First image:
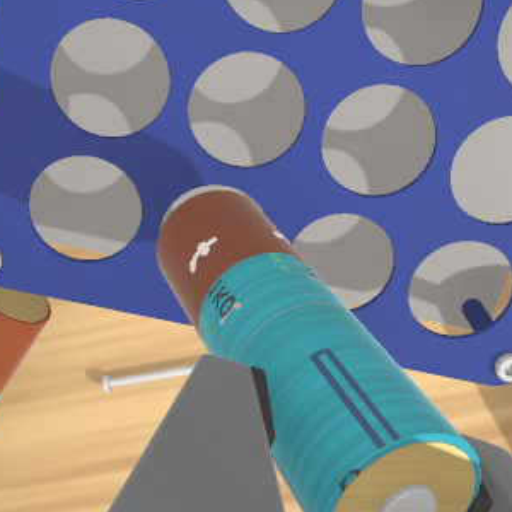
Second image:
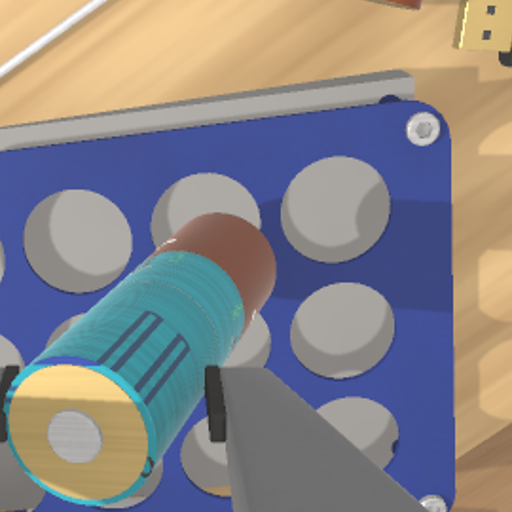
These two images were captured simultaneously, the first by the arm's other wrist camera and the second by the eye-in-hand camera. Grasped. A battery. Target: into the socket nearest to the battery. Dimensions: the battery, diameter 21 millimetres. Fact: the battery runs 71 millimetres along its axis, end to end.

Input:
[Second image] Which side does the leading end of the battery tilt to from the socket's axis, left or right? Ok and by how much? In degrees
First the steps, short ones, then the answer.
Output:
Leading end at (221, 266)
50 mm back along its center line: (130, 371)
If it were straight, that would be at (245, 374)
The difference has a component of 111.8 px left
At about 7.04 px/mm, that's 111.8 / 7.04 = 15.9 mm
Its tail end leans asin(15.9 / 50) = 19° that way, so its leading end points right
So: 19° right
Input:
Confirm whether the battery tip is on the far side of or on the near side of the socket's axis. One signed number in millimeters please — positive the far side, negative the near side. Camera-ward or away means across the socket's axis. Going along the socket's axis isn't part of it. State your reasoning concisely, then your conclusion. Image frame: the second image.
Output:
The second image: leading end at (221, 266), socket at (206, 227)
The first image: leading end at (211, 242), socket at (214, 238)
Let g be the gap along the axis, d the offset away from the second image's camera, and s the offset to the right in the second image
s ≈ 1.4 mm
In the second image it looks 7.7 mm out along the axis: 0.27 g + 0.96 d - 0.01 s = 7.7
In the first image it looks 0.7 mm out along the axis: 0.37 g - 0.91 d - 0.17 s = 0.7
Solving: g = 13.2 mm, d = 4.3 mm
So: 4.3
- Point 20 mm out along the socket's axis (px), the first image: (217, 280)
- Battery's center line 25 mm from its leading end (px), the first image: (262, 312)
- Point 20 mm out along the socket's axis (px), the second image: (211, 257)
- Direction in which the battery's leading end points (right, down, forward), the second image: [0.32, -0.37, 0.87]
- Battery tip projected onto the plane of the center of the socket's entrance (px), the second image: (217, 246)
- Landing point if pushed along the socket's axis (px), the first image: (210, 217)
